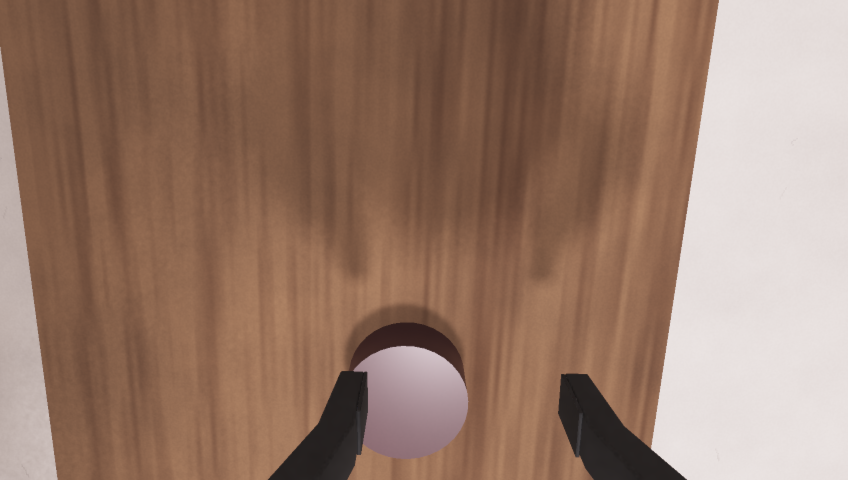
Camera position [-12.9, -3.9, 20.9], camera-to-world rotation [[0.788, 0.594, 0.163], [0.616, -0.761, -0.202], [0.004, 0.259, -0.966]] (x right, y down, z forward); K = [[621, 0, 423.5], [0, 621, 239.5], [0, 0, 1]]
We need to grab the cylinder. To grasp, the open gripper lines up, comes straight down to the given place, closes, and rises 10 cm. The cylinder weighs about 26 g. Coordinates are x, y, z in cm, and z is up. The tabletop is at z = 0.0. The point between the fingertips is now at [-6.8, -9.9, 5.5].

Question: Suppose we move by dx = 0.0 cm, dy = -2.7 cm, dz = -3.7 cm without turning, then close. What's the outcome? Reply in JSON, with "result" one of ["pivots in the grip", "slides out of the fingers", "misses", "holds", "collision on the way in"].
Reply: {"result": "holds"}
